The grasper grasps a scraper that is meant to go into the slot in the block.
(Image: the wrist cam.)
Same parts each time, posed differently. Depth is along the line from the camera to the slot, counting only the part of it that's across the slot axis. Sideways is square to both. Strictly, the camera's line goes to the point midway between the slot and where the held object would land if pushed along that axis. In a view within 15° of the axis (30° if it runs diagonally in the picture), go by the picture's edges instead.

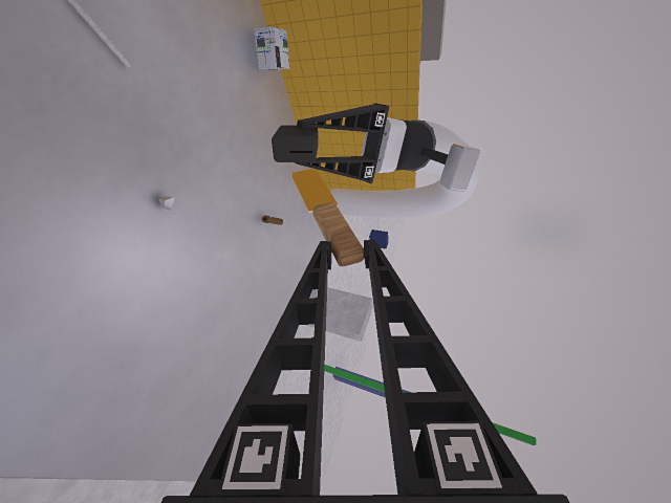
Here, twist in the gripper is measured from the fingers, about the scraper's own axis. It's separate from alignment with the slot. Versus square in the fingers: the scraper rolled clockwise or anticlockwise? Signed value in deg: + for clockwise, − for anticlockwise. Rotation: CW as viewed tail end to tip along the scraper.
1.4
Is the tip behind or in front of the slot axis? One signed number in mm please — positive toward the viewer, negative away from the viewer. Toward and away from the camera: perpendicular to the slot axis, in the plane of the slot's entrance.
3
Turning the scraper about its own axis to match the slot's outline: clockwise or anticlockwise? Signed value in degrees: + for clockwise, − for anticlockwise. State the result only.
2.9
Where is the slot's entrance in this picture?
(300, 151)
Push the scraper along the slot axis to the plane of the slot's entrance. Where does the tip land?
(307, 151)
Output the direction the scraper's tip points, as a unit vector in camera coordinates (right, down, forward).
[-0.33, -0.65, 0.69]

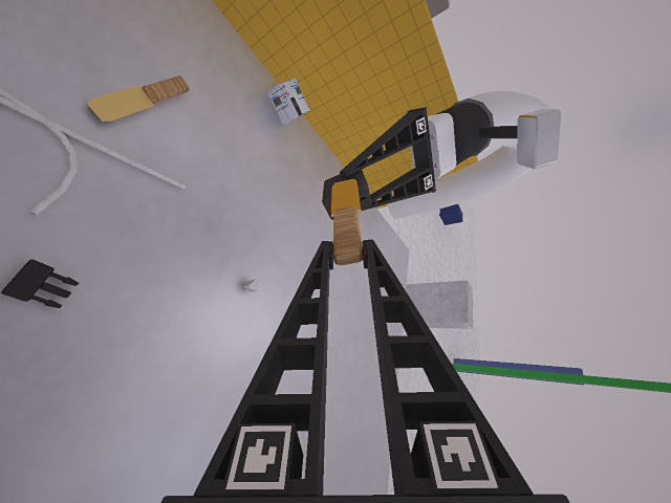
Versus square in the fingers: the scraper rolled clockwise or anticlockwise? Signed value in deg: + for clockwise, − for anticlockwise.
-10.6
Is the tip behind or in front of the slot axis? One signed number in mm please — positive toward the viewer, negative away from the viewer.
23
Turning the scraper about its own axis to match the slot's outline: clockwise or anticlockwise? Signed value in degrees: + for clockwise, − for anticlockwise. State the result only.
-11.1
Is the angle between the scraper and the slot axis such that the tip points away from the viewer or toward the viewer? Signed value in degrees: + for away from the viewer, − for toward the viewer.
0.0
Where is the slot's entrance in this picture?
(354, 202)
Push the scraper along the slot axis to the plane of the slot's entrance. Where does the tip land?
(344, 180)
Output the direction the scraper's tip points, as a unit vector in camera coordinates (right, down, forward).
[0.01, -0.59, 0.81]

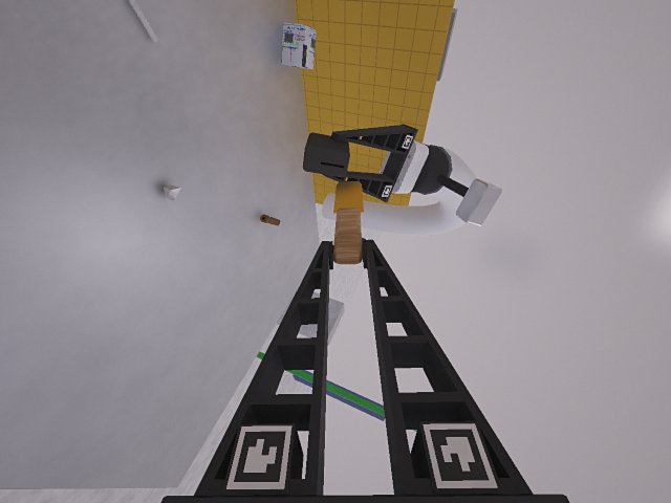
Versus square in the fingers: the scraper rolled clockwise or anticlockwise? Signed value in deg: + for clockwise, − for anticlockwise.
0.0
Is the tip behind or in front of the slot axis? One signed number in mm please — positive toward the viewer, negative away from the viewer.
-6
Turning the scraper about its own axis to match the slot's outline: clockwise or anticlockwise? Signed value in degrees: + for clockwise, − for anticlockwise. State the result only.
12.3
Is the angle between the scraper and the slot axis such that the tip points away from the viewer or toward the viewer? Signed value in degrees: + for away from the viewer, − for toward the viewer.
0.4
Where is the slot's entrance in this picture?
(332, 165)
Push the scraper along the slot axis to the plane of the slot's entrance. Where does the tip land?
(348, 170)
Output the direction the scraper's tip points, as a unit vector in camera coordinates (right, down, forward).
[0.05, -0.58, 0.81]

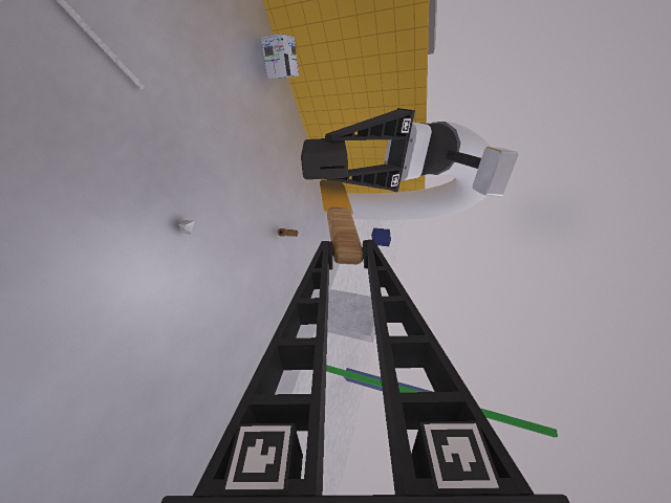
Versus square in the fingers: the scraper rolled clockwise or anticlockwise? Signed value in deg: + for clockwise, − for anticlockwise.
11.6
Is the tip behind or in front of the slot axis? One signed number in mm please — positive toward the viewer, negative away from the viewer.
-5
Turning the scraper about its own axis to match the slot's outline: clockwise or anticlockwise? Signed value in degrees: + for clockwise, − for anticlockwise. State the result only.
-11.6
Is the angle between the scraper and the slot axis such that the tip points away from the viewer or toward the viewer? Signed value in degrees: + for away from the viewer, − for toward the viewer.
-0.4
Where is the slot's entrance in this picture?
(332, 167)
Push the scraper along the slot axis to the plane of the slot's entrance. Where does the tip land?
(330, 172)
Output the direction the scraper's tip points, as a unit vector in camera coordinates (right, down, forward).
[-0.11, -0.59, 0.80]

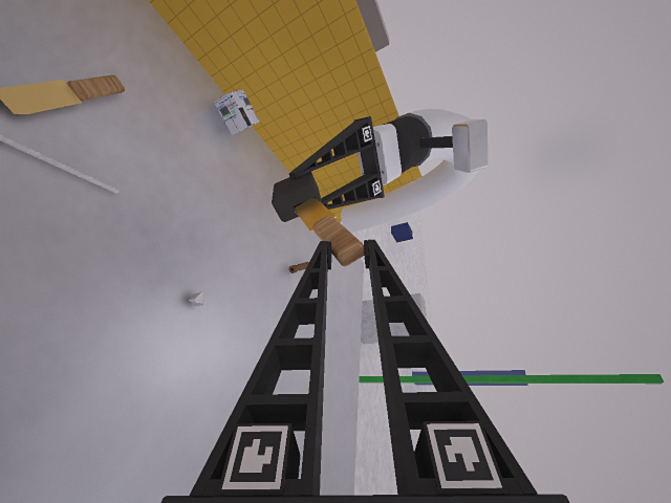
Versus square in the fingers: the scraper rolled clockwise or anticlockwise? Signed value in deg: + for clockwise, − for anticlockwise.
-22.5
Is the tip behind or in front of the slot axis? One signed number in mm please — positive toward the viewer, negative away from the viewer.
3
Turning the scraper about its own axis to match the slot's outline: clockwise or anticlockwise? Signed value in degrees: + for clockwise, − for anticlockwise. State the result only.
2.4
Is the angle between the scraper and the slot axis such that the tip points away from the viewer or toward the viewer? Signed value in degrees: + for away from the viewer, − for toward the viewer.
5.5
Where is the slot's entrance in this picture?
(304, 202)
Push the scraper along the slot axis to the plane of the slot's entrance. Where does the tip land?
(303, 199)
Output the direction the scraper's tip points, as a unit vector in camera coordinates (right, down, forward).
[-0.34, -0.41, 0.85]

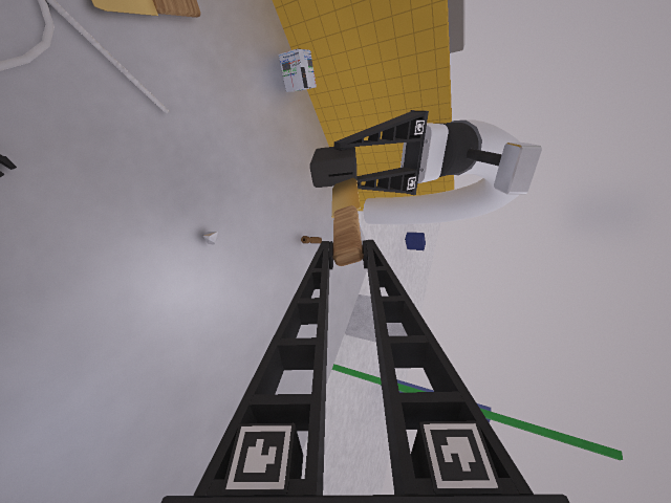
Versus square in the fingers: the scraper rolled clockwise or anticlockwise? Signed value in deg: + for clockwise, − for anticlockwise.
-18.2
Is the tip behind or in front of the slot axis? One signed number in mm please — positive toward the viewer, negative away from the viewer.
1
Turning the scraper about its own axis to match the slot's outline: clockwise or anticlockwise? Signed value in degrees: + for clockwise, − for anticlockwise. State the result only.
13.0
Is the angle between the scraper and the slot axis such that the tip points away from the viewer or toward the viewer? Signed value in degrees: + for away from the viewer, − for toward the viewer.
-0.8
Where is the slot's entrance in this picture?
(340, 174)
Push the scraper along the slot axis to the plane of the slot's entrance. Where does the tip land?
(344, 174)
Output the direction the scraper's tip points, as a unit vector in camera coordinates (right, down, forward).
[0.01, -0.59, 0.81]

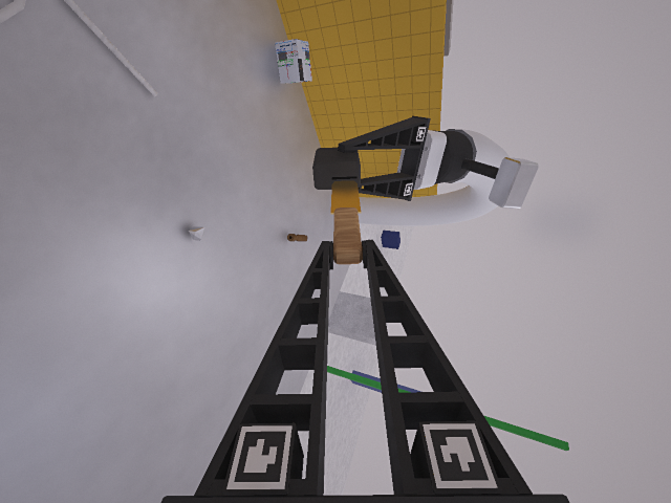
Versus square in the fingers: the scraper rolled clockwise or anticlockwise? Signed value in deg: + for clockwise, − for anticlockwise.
0.0
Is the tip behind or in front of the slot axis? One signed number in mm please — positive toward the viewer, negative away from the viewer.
0
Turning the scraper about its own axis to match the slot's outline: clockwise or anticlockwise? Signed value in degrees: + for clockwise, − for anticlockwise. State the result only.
0.0
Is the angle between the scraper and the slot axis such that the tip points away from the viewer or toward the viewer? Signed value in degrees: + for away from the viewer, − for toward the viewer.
0.0
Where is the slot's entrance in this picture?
(344, 178)
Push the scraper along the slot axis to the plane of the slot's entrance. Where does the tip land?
(344, 178)
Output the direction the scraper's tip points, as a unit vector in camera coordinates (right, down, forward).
[0.01, -0.59, 0.81]

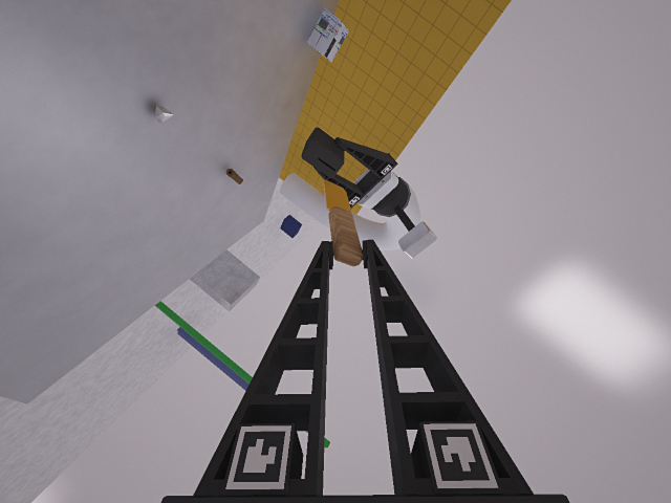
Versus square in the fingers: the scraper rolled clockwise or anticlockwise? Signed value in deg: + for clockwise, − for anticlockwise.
29.9
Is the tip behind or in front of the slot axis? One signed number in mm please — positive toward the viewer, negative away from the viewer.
10
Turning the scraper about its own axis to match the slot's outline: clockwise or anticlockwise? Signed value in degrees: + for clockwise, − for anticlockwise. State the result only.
8.2
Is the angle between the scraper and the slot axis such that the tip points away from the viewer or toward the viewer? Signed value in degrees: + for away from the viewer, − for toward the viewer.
4.5
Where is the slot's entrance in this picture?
(326, 164)
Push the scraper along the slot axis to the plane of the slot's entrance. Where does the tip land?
(336, 157)
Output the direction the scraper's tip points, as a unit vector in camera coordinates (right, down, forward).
[-0.08, -0.57, 0.82]
